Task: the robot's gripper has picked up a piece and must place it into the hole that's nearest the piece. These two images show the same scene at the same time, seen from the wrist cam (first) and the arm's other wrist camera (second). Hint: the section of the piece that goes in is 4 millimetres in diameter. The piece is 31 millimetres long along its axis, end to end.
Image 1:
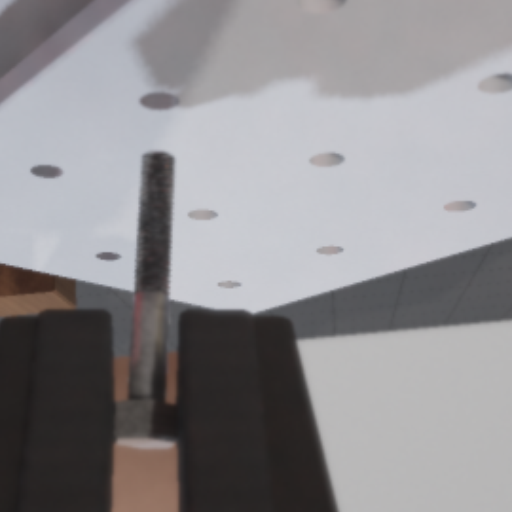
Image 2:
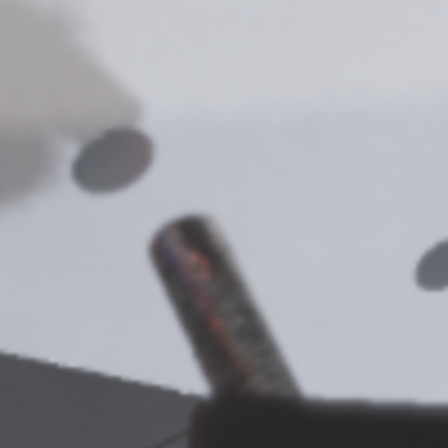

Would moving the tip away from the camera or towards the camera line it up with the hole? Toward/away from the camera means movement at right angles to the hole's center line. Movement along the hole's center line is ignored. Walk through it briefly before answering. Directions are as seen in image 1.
Image 1: tip at (158, 157), hole at (159, 101)
Image 2: tip at (183, 238), hole at (113, 161)
Let g be the gap along the axis, d the offset away from image 1's camera, and s the offset to the right in image 1
s ≈ 0.0 mm
In image 1 it looks 6.3 mm out along the axis: 0.89 g + 0.46 d = 6.3
In image 2 it looks 1.3 mm across the axis (right is positive): 0.94 d + 0.34 s = 1.3
Solving: g = 6.4 mm, d = 1.4 mm
So: towards

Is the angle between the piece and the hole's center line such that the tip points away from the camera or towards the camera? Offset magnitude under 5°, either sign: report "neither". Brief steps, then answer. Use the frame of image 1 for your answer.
Tip at (158, 157)
30 mm back along its center line: (145, 433)
If it were straight, that would be at (153, 435)
The difference has a component of 1.4 px towards the camera
At about 1.37 px/mm, that's 1.4 / 1.37 = 1.0 mm
Its rear end leans asin(1.0 / 30) = 2° that way, so its tip points away from the camera
So: neither

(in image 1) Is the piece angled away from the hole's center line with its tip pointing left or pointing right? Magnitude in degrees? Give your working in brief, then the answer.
Tip at (158, 157)
30 mm back along its center line: (145, 433)
If it were straight, that would be at (153, 435)
The difference has a component of 8.6 px left
At about 10.2 px/mm, that's 8.6 / 10.2 = 0.8 mm
Its rear end leans asin(0.8 / 30) = 2° that way, so its tip points right
So: 2° right
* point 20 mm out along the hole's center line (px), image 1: (156, 271)
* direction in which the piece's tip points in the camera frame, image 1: [0.05, -0.89, 0.44]
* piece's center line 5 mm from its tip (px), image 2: (218, 311)
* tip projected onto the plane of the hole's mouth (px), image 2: (138, 155)
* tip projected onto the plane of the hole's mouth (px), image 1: (159, 106)

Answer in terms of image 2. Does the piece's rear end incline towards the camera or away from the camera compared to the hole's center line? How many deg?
1° away
